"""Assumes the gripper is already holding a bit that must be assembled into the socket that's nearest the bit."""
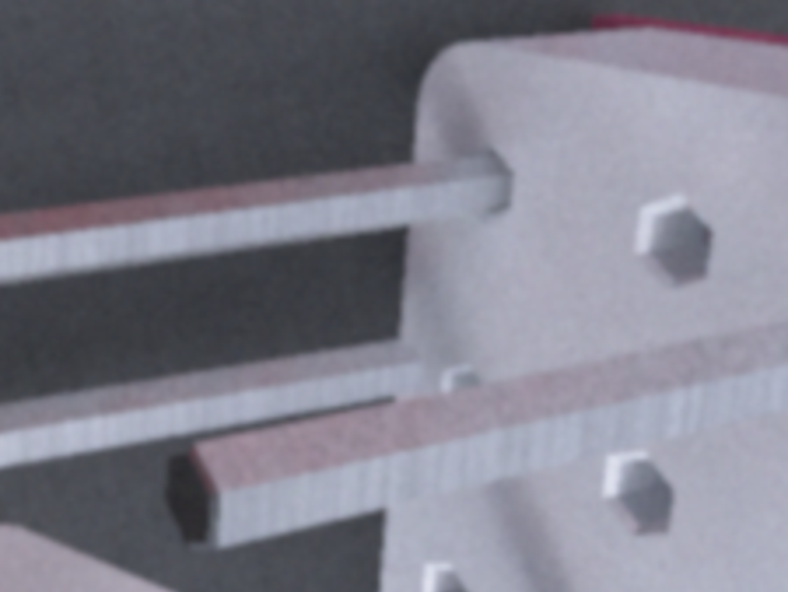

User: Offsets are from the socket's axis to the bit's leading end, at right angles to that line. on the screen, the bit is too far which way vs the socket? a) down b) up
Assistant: b

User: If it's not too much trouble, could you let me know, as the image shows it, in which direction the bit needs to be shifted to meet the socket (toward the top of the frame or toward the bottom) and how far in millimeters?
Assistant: Toward the bottom of the frame, 6 mm

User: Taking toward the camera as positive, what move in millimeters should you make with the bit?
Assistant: -3 mm

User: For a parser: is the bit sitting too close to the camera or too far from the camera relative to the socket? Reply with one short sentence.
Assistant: It is too close to the camera.

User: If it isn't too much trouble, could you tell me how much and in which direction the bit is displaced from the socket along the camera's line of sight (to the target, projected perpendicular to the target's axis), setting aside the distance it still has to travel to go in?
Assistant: 3 mm toward the camera

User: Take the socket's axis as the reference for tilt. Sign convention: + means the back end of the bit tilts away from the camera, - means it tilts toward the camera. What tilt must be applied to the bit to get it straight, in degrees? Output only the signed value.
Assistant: -2

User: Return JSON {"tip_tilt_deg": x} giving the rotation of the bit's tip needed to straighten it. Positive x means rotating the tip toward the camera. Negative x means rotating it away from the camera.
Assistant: {"tip_tilt_deg": -2}
